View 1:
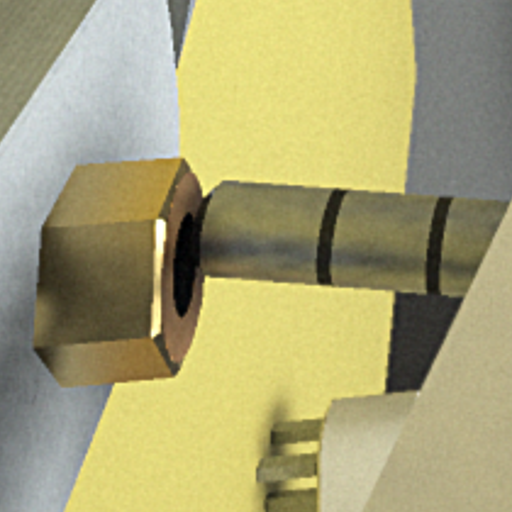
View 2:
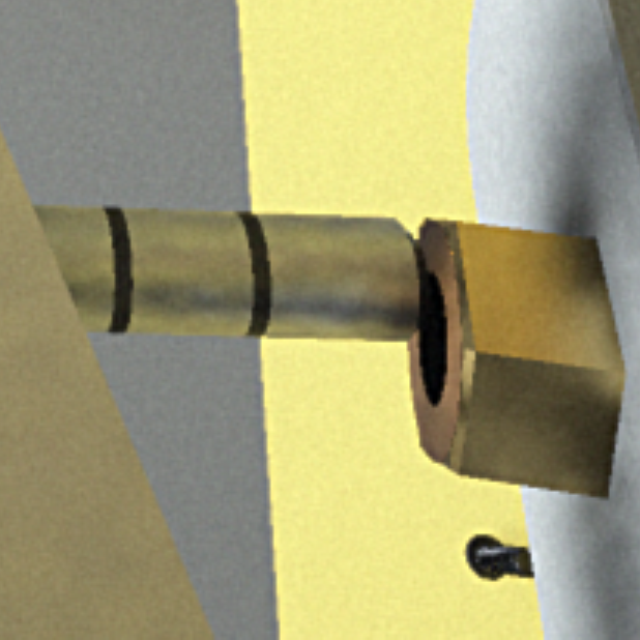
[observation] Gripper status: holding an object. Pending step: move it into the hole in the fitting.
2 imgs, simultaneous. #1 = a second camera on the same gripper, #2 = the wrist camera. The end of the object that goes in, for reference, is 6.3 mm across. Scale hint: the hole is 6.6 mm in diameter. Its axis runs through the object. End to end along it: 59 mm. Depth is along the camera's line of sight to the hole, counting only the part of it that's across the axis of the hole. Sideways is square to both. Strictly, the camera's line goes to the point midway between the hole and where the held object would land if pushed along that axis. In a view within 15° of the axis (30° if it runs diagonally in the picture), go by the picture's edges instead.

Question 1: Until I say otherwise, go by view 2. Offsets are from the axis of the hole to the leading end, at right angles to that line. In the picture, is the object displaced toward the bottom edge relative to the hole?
No
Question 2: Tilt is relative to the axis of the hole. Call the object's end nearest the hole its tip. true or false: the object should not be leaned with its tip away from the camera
true
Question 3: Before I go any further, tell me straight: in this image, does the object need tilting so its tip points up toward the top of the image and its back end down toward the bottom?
No
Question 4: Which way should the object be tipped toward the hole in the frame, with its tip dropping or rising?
dropping
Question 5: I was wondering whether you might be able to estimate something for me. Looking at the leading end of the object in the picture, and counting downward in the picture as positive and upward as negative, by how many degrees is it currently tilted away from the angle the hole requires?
-6°
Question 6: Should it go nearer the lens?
Yes
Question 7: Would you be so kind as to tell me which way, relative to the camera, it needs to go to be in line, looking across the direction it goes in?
Toward the camera
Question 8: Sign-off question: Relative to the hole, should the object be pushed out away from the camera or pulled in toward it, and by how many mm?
In toward the camera, 2.0 mm
